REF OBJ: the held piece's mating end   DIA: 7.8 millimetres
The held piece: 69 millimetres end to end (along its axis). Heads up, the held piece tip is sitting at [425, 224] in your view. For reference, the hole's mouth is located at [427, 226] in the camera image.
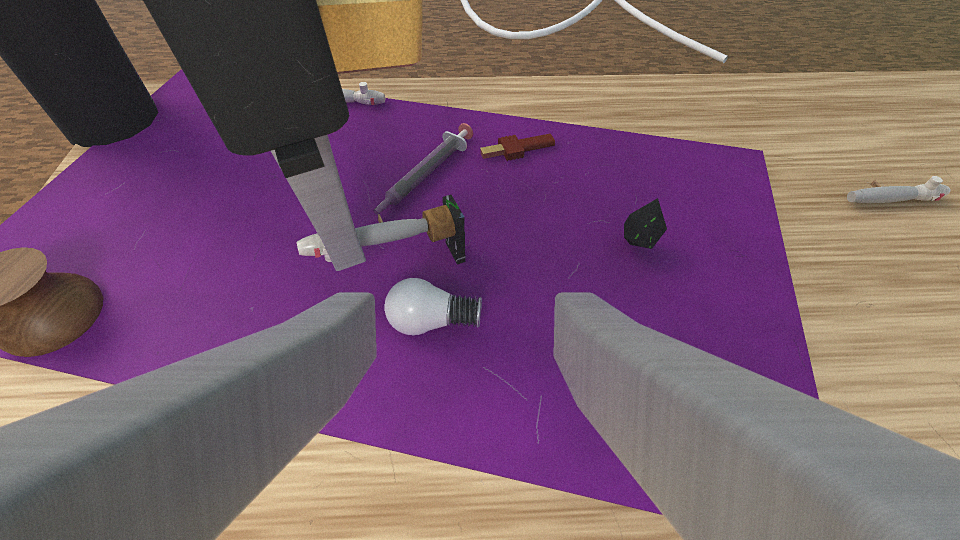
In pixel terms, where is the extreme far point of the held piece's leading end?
[424, 225]
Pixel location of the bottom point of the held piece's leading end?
[427, 231]
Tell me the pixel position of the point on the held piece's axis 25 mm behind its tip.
[382, 232]
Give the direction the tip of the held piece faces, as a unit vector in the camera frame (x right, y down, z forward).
[0.91, -0.21, 0.37]
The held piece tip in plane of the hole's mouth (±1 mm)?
yes
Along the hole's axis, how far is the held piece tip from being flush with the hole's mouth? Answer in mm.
1.0 mm
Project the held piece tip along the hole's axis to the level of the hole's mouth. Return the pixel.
[427, 224]
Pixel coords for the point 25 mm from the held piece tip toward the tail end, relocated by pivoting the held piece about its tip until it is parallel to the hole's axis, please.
[383, 237]
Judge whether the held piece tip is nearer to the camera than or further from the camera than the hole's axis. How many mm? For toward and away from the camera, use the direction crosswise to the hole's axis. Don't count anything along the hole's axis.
Can't tell exactly from this view: probably between 10.0 mm nearer and 4.0 mm further. I'd look again from closer, or from another side.
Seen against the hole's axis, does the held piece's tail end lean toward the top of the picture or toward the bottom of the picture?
up
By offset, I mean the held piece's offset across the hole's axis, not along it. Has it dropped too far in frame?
No
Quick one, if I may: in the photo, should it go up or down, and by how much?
Down, 1.4 mm
